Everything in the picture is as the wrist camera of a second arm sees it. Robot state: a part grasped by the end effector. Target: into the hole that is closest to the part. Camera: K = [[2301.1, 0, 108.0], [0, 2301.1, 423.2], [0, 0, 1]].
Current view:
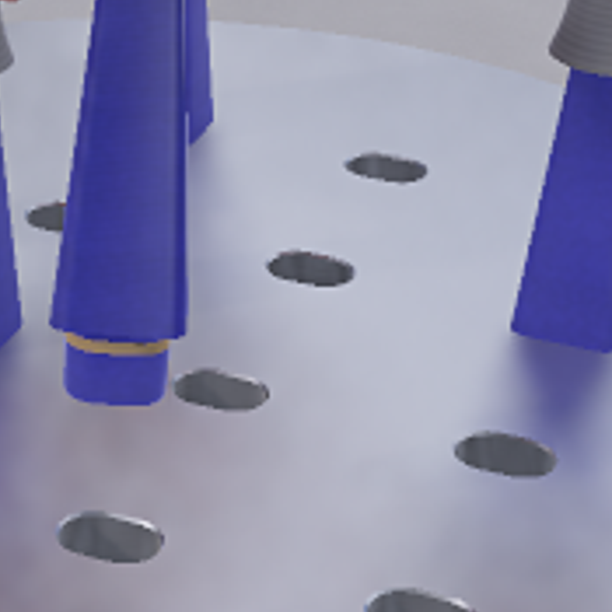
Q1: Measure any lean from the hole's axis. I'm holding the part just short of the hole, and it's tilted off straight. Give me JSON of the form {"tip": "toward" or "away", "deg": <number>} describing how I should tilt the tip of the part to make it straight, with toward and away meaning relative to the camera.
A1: {"tip": "away", "deg": 6}
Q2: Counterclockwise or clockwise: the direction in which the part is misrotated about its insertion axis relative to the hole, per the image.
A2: counterclockwise
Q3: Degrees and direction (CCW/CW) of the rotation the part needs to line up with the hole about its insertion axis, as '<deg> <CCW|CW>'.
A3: 20 CW
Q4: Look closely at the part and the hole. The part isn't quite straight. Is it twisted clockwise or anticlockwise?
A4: anticlockwise
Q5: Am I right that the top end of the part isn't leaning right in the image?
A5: No
